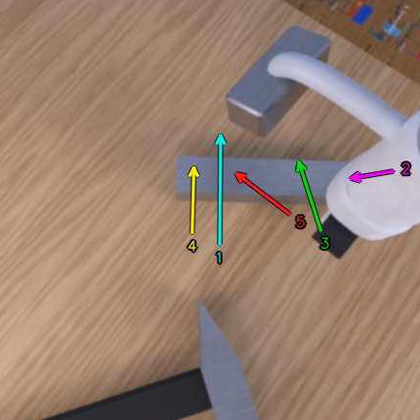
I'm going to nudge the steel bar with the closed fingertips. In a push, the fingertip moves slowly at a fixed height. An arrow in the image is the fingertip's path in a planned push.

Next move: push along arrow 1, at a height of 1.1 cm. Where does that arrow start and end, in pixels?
From (219, 244) to (220, 135)

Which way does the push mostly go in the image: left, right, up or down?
up

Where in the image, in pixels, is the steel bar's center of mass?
(270, 182)

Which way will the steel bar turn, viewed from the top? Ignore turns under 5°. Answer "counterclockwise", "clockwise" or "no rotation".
clockwise
